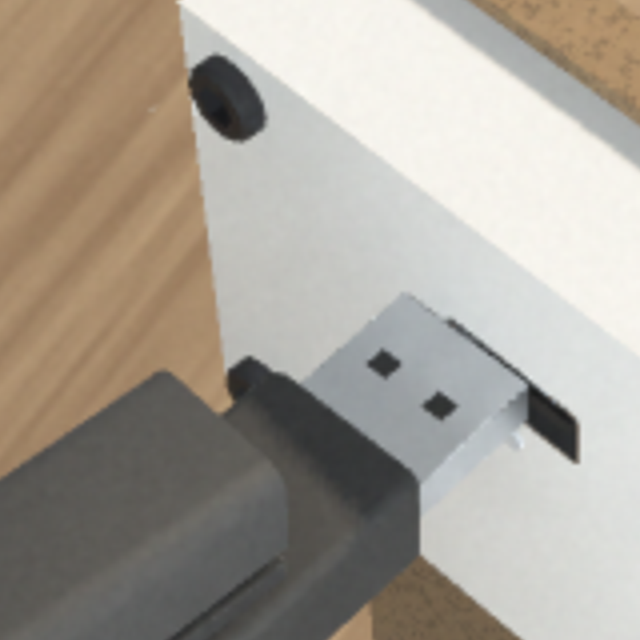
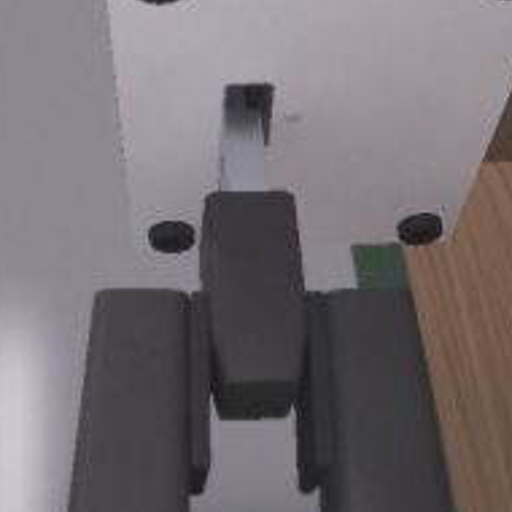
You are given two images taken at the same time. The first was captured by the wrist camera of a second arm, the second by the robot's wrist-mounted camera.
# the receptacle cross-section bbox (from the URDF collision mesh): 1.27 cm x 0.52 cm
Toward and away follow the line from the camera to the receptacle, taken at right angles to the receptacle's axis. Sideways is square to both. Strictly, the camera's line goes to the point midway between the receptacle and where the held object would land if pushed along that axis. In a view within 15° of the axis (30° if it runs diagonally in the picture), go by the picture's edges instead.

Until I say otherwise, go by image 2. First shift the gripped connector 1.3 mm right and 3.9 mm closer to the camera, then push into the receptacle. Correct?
No. Swing the gripped connector's tail end 3° farther from the camera, pivoting on its leading end. Turn it 3° counterclockwise, as seen from its tail end. Then make that move, and guide it straight in.
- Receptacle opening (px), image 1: [512, 390]
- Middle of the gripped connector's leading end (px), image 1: [467, 353]
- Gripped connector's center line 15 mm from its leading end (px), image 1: [320, 486]
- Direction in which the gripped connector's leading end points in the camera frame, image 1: [0.67, -0.59, 0.45]
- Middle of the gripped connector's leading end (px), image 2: [237, 139]
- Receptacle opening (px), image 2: [247, 116]
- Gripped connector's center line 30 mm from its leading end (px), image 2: [255, 367]
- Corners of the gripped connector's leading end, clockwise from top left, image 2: [222, 108], [260, 108], [251, 167], [216, 167]
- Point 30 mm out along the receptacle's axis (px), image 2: [260, 354]
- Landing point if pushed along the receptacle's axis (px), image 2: [237, 135]
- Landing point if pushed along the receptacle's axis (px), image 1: [472, 349]

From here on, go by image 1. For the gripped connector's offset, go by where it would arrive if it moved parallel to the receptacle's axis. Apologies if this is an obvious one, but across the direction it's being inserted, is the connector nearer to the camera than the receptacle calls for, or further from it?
further

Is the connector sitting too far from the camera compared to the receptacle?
Yes
